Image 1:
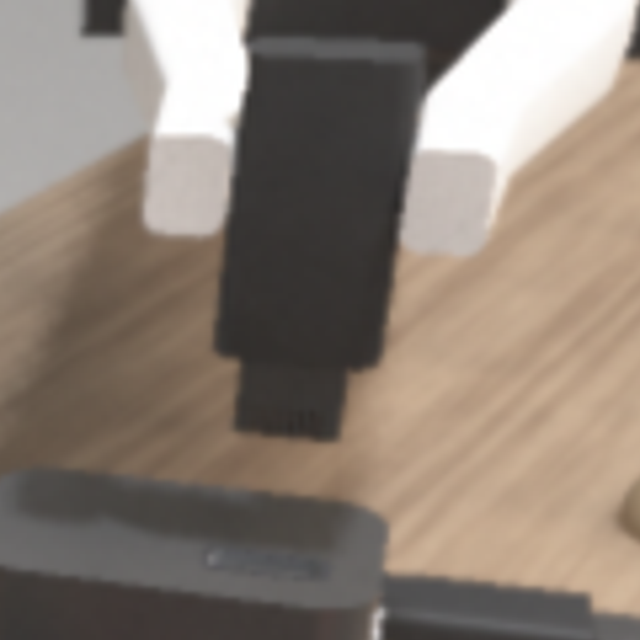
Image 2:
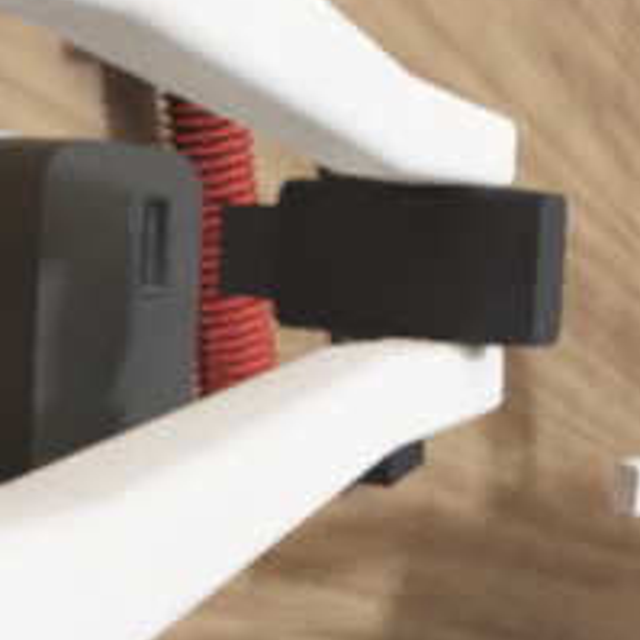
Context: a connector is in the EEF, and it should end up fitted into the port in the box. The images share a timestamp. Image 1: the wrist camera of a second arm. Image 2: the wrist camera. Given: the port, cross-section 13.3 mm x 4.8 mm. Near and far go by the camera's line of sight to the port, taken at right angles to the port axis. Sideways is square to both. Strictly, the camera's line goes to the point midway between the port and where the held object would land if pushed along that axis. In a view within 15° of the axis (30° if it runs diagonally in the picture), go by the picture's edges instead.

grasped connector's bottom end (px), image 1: (286, 432)
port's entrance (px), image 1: (266, 564)
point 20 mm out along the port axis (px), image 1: (285, 416)
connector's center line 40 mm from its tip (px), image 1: (328, 111)
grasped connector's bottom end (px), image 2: (226, 248)
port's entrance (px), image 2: (155, 244)
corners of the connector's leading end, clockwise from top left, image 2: (219, 200), (238, 202), (234, 295), (215, 296)
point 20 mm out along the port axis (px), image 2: (272, 251)
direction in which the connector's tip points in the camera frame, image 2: [-0.92, -0.06, 0.39]
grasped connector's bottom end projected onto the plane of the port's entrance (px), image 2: (132, 242)
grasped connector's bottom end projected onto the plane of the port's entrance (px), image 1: (271, 548)

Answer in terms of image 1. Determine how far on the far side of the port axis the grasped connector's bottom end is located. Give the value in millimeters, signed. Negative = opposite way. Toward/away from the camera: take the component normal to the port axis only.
4.7

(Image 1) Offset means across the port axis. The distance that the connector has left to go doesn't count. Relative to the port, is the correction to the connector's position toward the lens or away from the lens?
Toward the lens

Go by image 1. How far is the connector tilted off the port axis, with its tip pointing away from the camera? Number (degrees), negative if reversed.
0

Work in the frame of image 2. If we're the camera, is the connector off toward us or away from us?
toward us

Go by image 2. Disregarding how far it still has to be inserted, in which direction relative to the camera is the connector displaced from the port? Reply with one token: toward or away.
toward
